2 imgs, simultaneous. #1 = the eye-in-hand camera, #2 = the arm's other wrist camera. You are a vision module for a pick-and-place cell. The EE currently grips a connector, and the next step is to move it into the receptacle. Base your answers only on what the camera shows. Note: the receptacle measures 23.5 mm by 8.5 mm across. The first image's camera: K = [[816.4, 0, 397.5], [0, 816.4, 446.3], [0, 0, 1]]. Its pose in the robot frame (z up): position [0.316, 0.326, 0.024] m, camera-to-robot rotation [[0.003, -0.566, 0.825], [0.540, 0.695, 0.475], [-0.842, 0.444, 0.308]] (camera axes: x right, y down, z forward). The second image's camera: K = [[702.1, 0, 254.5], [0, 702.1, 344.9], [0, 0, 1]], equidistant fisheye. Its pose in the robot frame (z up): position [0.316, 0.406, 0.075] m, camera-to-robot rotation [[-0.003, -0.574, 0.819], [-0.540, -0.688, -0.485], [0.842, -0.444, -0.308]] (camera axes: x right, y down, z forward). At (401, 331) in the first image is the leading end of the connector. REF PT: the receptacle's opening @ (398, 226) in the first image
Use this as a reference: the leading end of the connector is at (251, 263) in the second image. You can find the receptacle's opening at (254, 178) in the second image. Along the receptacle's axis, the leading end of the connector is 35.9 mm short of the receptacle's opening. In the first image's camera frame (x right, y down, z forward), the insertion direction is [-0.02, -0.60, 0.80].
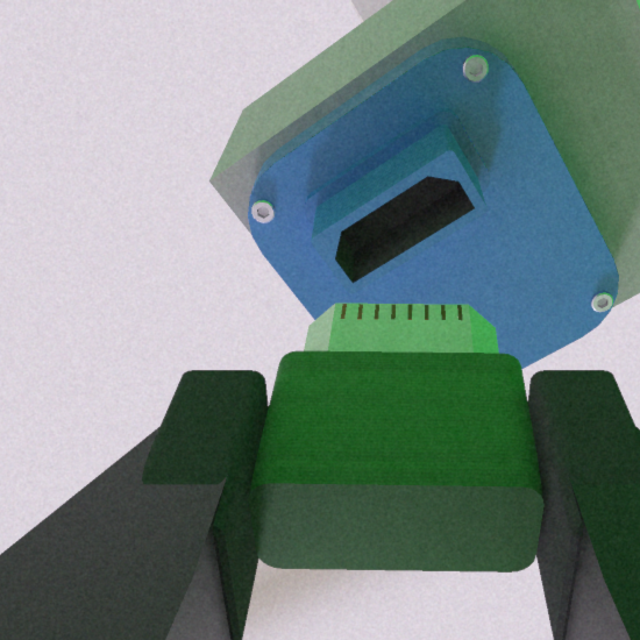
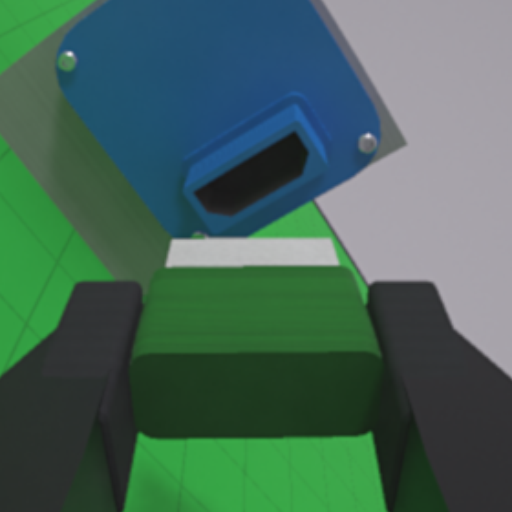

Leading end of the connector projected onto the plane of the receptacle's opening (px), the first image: (395, 221)

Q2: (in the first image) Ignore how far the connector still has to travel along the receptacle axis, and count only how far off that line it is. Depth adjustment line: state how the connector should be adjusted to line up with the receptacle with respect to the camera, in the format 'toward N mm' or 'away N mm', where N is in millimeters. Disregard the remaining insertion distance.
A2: away 0.8 mm

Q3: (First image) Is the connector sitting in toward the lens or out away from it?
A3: in
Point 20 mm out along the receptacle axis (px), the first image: (401, 280)
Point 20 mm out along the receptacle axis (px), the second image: (251, 217)
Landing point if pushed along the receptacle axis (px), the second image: (256, 182)

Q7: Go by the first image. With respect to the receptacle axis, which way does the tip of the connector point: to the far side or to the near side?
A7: Near side

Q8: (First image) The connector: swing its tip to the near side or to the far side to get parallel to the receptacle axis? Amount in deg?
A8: Far side, 2 degrees
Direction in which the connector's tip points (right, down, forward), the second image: [-0.02, -0.50, 0.86]

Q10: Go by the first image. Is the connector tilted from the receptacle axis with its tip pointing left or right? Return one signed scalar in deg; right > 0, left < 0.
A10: 3

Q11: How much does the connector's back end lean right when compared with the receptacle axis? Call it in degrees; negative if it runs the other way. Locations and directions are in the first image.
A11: -3

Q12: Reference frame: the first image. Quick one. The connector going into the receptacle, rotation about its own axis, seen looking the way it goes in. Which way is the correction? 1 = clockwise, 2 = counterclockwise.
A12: 2

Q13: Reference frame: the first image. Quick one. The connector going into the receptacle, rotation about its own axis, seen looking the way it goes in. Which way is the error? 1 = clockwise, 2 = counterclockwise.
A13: 1
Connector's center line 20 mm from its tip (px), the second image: (254, 329)

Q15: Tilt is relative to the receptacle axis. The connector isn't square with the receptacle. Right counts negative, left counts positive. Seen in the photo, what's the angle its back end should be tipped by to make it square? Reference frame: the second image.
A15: 2°

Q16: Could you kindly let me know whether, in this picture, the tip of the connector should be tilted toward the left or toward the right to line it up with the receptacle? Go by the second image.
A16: The tip should be tilted toward the right.
